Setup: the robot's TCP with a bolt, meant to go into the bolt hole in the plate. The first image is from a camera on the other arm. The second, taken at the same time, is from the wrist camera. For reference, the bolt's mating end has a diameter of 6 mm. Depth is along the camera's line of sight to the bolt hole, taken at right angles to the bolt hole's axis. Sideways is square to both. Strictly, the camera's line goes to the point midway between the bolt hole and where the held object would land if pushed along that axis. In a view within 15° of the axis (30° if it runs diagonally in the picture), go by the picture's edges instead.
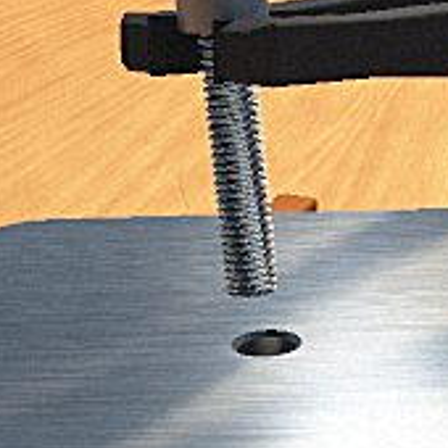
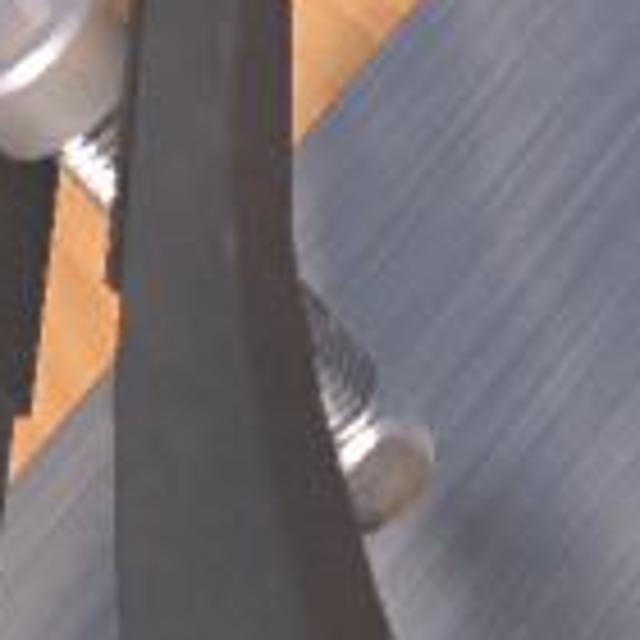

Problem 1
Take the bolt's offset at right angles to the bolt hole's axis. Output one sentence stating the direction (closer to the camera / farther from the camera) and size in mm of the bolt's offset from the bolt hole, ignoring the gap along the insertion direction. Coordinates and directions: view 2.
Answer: The bolt is 1 mm closer to the camera.

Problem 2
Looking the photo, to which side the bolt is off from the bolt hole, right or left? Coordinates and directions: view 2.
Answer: Right

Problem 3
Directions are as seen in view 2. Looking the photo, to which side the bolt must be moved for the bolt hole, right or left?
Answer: Left

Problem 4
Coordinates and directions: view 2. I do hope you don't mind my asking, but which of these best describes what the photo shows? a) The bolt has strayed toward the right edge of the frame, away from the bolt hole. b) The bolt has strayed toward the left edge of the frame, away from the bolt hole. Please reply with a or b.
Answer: a

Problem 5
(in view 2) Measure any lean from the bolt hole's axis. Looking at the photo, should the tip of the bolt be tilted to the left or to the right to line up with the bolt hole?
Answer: To the right.

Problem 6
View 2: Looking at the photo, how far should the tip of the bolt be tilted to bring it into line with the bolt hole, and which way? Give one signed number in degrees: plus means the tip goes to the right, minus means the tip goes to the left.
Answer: 3°

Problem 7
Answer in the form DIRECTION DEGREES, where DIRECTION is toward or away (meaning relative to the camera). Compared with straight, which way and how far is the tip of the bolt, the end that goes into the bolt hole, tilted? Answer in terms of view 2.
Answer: away 3
